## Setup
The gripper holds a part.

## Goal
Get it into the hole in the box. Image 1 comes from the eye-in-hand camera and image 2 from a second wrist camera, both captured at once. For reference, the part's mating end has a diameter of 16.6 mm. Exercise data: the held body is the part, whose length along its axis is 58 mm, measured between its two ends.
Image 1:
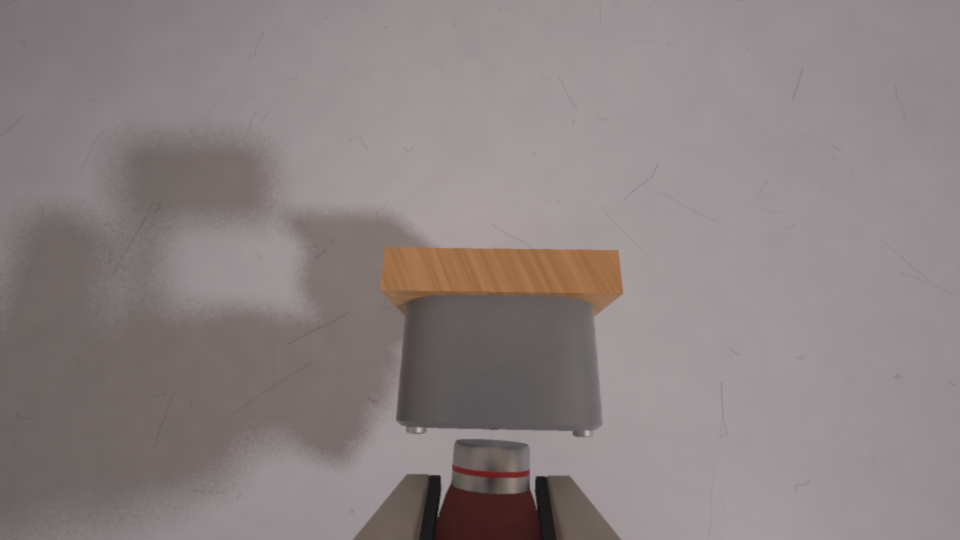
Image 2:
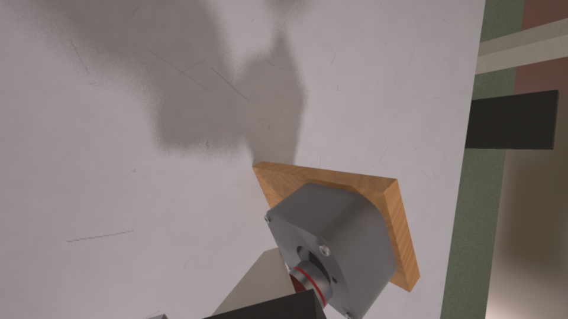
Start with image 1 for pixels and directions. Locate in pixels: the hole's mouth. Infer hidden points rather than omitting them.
(492, 424)
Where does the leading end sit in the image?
(492, 442)
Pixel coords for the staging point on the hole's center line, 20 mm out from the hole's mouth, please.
(491, 523)
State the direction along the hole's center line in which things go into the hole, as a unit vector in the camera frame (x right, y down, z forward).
[0.02, -0.94, 0.34]
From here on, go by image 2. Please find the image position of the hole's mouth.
(312, 265)
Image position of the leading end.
(316, 278)
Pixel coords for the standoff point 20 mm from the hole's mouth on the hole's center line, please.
(275, 303)
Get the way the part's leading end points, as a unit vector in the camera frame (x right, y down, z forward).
[0.75, -0.42, 0.51]
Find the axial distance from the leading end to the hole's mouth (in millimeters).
3 mm
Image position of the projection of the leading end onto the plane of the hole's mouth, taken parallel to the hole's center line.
(322, 272)
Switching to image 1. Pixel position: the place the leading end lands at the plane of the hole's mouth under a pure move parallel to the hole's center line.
(492, 425)
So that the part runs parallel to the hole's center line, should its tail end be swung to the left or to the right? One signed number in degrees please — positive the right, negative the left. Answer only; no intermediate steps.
2
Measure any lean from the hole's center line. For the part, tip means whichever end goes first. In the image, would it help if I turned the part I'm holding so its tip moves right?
No
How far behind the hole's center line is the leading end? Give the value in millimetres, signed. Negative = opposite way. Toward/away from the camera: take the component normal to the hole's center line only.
-6
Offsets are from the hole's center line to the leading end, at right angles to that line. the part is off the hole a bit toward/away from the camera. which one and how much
toward, 6 mm
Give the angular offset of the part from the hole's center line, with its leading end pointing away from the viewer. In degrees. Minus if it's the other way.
1
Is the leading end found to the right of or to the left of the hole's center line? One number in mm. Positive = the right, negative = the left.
0
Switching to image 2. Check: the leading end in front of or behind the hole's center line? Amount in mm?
in front, 4 mm
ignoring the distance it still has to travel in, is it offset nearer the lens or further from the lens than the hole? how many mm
nearer the lens, 4 mm
